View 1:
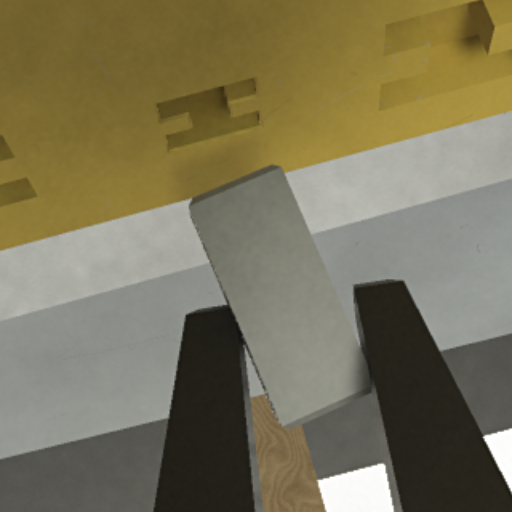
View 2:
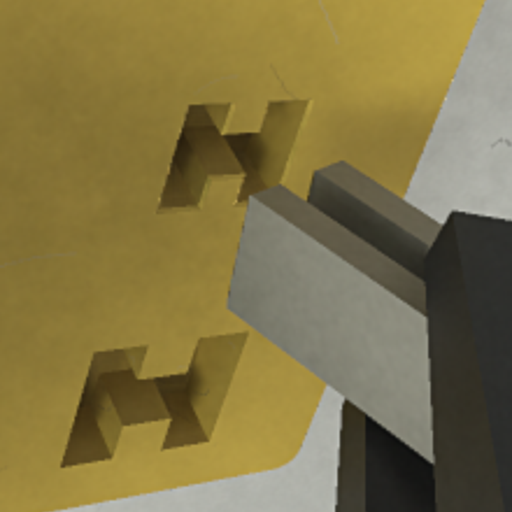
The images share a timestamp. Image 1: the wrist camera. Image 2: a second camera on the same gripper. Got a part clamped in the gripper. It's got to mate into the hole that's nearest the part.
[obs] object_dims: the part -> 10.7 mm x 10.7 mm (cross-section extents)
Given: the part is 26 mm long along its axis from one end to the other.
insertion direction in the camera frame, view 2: [-0.45, -0.61, 0.65]
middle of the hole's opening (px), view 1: (211, 116)
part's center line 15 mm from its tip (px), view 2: (418, 326)
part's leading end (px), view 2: (278, 228)

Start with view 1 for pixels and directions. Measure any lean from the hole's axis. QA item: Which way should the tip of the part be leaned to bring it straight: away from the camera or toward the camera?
The tip should be leaned 20° away from the camera.

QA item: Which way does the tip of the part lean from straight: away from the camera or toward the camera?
The tip leans 20° toward the camera.
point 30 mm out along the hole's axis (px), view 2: (394, 424)
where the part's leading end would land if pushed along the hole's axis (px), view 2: (235, 156)
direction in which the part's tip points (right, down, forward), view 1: [-0.40, -0.91, 0.10]
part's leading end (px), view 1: (231, 186)

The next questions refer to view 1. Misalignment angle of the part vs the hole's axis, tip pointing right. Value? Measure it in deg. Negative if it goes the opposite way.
-7

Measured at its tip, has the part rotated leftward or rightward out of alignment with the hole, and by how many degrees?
Leftward, 7°
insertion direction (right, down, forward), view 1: [-0.27, -0.86, 0.44]
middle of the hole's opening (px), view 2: (234, 156)
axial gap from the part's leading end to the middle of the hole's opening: 9.1 mm

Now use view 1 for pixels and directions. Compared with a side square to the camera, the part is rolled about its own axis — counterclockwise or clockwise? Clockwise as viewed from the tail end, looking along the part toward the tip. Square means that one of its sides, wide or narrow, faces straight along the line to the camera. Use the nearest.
clockwise
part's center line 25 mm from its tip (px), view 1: (322, 398)
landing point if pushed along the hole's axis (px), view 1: (211, 117)
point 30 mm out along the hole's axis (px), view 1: (282, 364)
